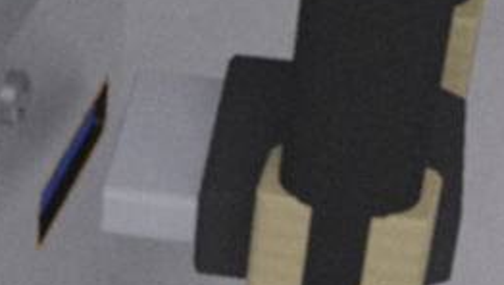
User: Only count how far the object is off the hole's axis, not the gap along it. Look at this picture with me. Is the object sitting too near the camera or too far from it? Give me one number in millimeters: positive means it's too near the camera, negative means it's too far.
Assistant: +2 mm

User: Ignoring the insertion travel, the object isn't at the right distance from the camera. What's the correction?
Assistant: Move it farther from the camera.

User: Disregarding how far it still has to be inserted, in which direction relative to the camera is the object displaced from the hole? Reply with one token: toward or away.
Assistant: toward

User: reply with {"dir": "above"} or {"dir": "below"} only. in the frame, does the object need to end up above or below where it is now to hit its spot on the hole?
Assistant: {"dir": "below"}

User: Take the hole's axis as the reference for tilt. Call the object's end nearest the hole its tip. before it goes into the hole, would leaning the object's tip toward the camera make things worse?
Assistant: yes

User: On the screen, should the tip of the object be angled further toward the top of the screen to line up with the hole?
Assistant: Yes
